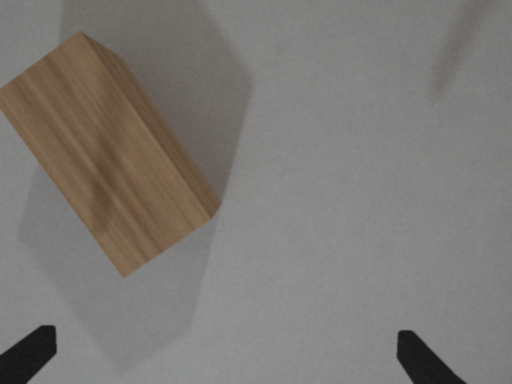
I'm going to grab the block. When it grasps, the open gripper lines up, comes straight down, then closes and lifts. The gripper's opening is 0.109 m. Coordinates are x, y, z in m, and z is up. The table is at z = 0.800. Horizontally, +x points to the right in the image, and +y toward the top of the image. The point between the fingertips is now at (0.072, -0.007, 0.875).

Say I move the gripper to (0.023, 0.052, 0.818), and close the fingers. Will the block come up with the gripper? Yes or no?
Yes
